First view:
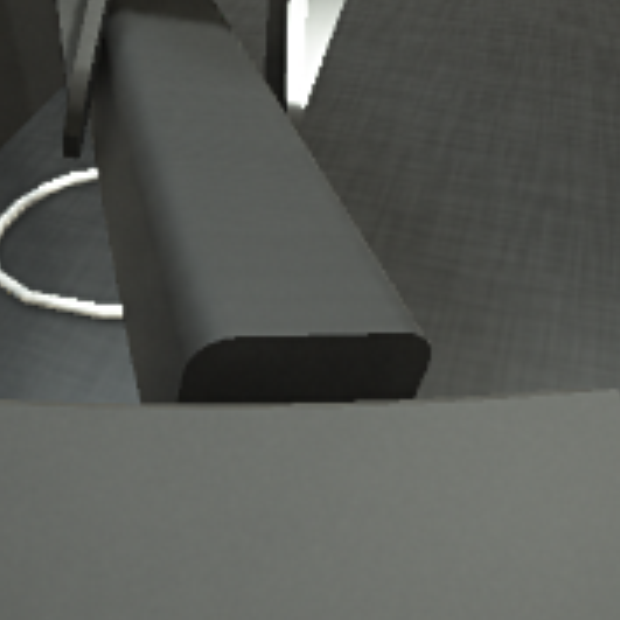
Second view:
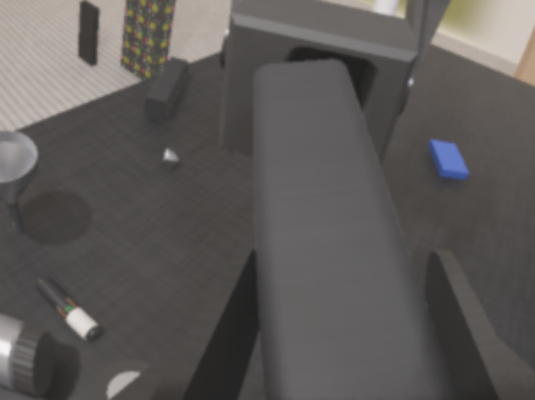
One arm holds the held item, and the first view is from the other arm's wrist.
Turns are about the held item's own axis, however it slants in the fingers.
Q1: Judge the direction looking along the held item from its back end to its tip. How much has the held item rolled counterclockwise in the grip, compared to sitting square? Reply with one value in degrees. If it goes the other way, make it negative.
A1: -1
